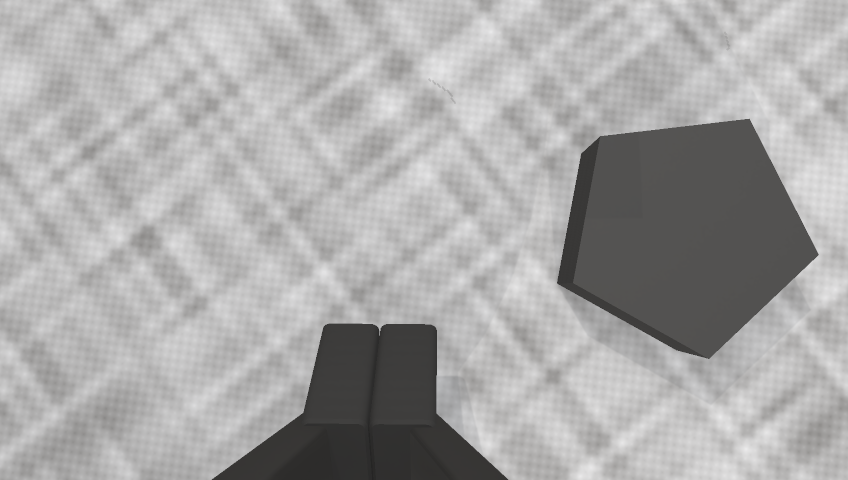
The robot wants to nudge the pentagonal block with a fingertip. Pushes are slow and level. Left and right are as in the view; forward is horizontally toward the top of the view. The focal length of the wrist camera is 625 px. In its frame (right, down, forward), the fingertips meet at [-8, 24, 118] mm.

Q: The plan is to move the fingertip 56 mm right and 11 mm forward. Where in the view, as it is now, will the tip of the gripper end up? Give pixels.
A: [679, 312]

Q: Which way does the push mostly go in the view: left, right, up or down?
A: right

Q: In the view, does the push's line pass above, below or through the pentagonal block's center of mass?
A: Below it

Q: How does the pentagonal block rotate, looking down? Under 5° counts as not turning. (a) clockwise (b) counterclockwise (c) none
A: b

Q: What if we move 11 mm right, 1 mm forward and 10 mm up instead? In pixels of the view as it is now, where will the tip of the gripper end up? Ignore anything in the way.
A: [438, 369]

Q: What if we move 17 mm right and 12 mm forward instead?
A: [472, 306]

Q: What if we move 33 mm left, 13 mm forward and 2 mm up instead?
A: [208, 300]

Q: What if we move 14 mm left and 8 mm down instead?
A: [316, 363]
